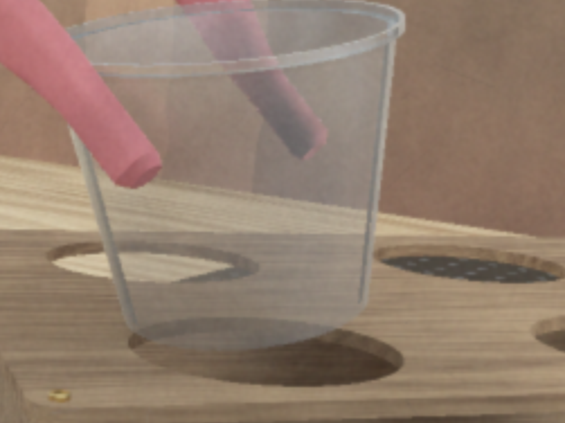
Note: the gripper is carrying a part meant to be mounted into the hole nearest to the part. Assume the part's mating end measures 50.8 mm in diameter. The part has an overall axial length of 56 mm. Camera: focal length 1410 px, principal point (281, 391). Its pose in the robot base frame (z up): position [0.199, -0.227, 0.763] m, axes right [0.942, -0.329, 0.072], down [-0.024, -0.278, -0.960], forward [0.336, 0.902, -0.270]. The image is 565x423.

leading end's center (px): (246, 303)
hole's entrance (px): (266, 348)
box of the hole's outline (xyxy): [128, 317, 404, 386]
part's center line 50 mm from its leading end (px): (225, 61)
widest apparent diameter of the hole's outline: 276 px
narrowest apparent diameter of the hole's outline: 67 px
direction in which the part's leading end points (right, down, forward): [0.07, 0.91, 0.40]
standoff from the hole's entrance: 8 mm
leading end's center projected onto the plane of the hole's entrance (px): (243, 339)
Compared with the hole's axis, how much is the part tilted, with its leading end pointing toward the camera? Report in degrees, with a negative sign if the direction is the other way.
-8
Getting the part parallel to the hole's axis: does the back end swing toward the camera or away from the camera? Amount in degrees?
away, 8°
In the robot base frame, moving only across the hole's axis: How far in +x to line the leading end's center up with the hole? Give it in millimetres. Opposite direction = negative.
+2
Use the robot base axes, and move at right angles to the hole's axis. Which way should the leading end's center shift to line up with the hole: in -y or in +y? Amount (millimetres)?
-y, 8 mm
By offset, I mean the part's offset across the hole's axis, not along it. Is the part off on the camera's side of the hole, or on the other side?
the other side
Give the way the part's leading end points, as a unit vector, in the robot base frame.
[0.18, 0.09, -0.98]
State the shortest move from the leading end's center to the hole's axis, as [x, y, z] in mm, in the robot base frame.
[2.4, -7.9, 0.0]
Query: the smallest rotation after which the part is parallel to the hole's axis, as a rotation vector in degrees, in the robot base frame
[-5, 10, 0]
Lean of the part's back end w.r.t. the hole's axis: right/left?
left
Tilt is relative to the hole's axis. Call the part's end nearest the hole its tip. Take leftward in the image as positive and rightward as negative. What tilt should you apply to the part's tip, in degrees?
8°
